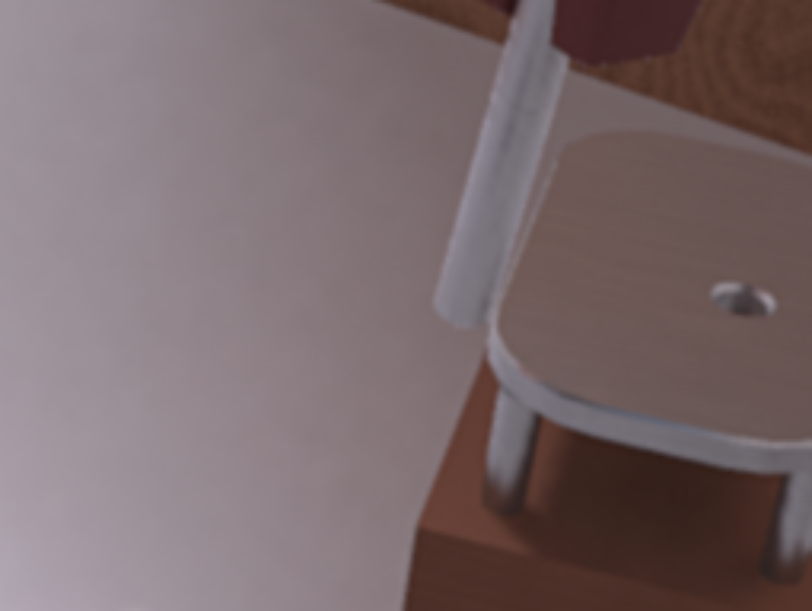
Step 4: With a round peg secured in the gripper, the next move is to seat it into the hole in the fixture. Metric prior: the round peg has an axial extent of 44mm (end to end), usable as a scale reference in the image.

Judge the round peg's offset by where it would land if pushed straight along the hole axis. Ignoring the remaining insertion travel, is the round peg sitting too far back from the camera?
No.
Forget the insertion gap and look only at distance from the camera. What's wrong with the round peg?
Too close to the camera.
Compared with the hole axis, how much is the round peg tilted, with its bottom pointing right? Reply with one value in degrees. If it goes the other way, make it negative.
-6
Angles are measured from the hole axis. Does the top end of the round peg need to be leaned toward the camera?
No
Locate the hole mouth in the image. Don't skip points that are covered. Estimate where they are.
[742, 299]
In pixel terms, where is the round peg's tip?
[462, 310]
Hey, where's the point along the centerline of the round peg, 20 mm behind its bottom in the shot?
[509, 148]
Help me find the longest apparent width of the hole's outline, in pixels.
54
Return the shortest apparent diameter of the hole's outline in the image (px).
26
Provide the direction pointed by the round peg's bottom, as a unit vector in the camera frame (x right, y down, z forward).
[-0.20, 0.78, 0.59]
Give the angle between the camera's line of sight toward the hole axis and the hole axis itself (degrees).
61
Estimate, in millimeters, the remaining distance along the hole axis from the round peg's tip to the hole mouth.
9 mm
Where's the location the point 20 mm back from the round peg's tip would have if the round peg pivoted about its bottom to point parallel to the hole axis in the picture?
[491, 132]
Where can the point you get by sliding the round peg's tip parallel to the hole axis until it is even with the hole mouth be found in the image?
[450, 382]
